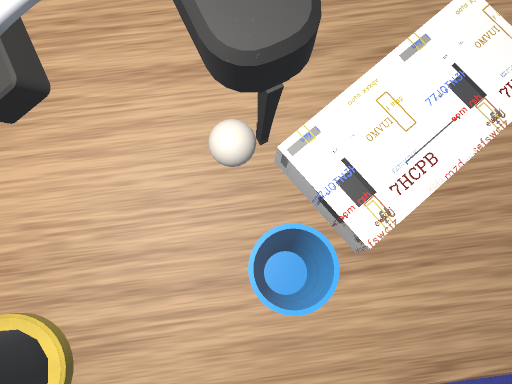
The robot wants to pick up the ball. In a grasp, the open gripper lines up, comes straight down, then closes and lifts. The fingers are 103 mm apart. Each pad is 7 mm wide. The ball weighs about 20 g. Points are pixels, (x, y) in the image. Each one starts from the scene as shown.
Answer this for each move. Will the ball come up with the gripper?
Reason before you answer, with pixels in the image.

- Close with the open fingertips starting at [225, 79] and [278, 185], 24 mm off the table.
Way in: clear.
The fingers overlap it by 9 mm from their tips.
They meet a corner or a slope.
That's too steep for friction to hold.
Answer: No

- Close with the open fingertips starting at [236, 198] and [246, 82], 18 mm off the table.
Way in: clear.
The fingers overlap it by 22 mm from their tips.
Width at the pads: 38 mm
Once gripped, the pads press on it about 10° from head-on.
Weight: about 20 g
Center of mass: [232, 143], 7 mm horizontally from the middle of where it's gripped
The pads can hold that.
Answer: Yes

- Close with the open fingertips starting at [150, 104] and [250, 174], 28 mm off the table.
Way in: clear.
The fingers overlap it by 8 mm from their tips.
They only catch its edge, so the first finger pushes it aside.
Answer: No

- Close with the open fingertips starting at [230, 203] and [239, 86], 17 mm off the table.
Way in: clear.
The fingers overlap it by 23 mm from their tips.
Width at the pads: 39 mm
Once gripped, the pads press on it head-on.
Weight: about 20 g
Center of mass: [232, 143], 2 mm horizontally from the middle of where it's gripped
The pads can hold that.
Answer: Yes

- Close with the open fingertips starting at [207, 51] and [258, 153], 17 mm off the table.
Way in: clear.
The fingers overlap it by 18 mm from their tips.
They only catch its edge, so the first finger pushes it aside.
Answer: No

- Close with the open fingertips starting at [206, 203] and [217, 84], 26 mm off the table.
Way in: clear.
The fingers overlap it by 9 mm from their tips.
They meet a corner or a slope.
That's too steep for friction to hold.
Answer: No
